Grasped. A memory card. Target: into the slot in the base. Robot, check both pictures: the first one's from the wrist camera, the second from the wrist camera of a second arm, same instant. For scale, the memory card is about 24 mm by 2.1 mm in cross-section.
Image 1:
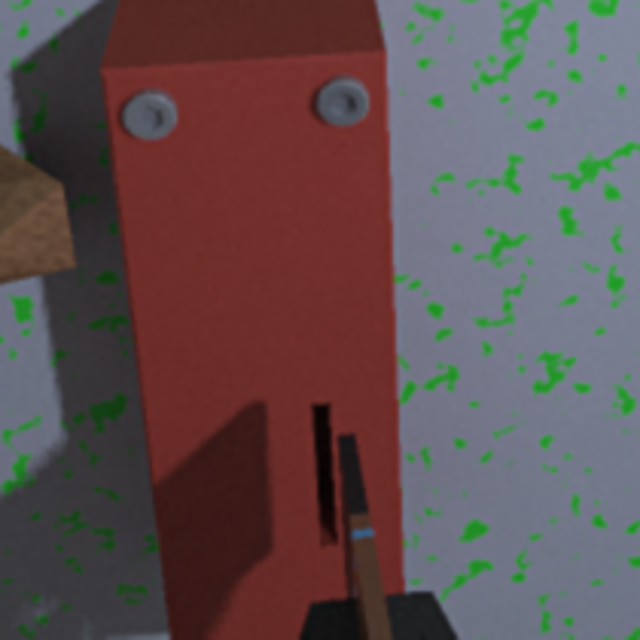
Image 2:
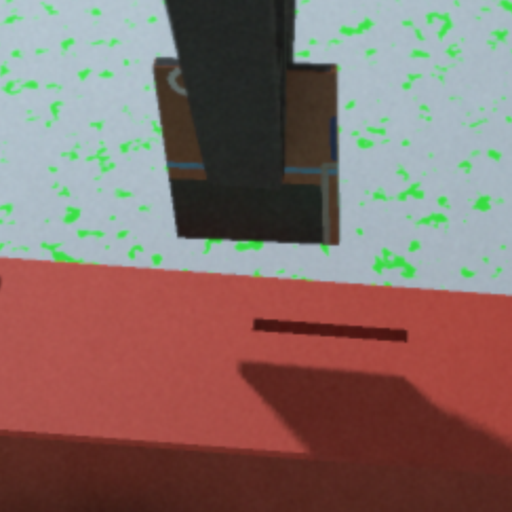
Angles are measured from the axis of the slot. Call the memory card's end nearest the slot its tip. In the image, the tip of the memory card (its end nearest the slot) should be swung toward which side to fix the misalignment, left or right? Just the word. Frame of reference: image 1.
right
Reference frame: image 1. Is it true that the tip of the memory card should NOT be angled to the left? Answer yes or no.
yes
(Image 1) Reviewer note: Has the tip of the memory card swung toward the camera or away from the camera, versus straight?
The tip has swung 2° away from the camera.
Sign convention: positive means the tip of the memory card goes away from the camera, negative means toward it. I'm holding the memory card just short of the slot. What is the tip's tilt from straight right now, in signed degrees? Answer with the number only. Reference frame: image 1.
2
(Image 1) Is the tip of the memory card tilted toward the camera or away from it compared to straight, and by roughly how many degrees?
Away from the camera, 2°
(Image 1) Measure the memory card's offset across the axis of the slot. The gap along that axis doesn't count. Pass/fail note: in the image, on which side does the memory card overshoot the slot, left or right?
Right
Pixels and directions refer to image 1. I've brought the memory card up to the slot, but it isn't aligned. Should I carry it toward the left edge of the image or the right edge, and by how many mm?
The left edge, 3 mm
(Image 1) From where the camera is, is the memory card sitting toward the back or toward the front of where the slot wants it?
front
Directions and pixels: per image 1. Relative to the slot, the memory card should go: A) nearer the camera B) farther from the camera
B
